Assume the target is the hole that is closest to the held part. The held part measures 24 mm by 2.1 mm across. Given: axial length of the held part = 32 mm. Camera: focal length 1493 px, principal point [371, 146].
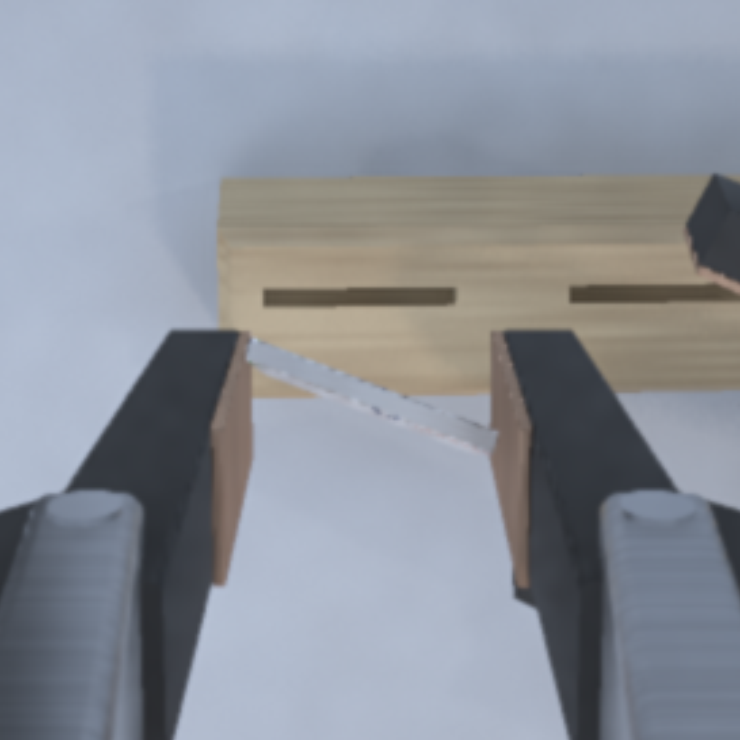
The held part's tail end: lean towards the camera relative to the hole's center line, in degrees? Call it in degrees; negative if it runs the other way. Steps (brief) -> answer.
Leading end at [371, 404]
30 mm back along its center line: [371, 396]
If it were straight, that would be at [394, 561]
The difference has a component of 143.2 px closer to the camera
At about 9.59 px/mm, that's 143.2 / 9.59 = 14.9 mm
Its tail end leans asin(14.9 / 30) = 30° that way, so its leading end points farther from the camera
Answer: 30

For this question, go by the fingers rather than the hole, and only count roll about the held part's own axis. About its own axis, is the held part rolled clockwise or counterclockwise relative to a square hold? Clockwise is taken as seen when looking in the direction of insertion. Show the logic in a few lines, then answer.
Across its leading end, its midline runs from [270, 366] to [472, 444]
Square in the fingers, that would run from [262, 404] to [479, 404]
So it's rolled about 21° clockwise
Answer: clockwise

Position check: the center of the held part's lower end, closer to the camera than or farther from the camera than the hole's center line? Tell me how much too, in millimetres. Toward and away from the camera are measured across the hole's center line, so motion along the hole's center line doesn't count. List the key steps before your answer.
Leading end at [371, 404], hole at [360, 297]
Gap along the axis ≈ 25.1 mm
Pushed straight in, it lands at [357, 310]
Its miss has a component of 12.5 px farther from the camera
Scale that way ≈ 7.23 px/mm
Offset = 12.5 / 7.23 = 1.7 mm
Answer: 1.7 mm farther

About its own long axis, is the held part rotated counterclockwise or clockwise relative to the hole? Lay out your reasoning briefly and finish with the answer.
Across its leading end, its midline runs from [270, 366] to [472, 444]
Matched to the hole, that would run from [262, 404] to [479, 404]
So it's rolled about 21° clockwise
Answer: clockwise
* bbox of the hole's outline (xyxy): [262, 286, 456, 307]
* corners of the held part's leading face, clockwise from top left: [273, 357], [476, 435], [469, 453], [266, 375]
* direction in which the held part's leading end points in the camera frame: [0.00, 0.20, 0.98]
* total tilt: 30°
